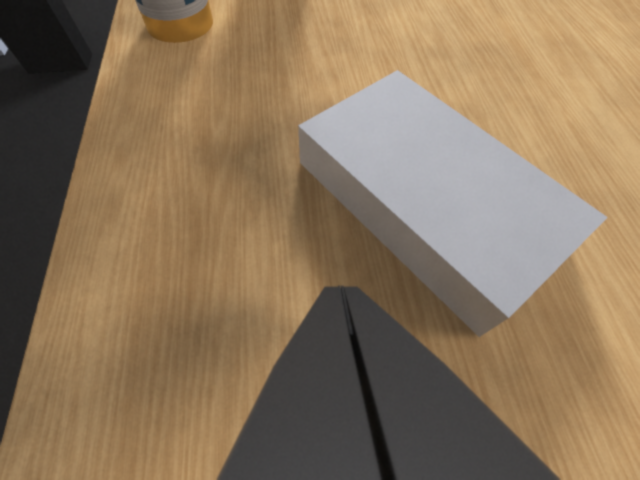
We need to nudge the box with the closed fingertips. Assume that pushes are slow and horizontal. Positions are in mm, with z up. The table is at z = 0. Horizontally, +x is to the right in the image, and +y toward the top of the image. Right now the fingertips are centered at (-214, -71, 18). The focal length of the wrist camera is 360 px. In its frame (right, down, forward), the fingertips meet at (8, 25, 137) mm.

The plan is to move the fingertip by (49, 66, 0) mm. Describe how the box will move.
It slides along with almost no turn.

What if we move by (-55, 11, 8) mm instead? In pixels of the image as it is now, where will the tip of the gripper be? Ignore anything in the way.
(193, 269)

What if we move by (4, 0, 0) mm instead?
(349, 305)

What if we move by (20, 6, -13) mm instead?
(385, 301)
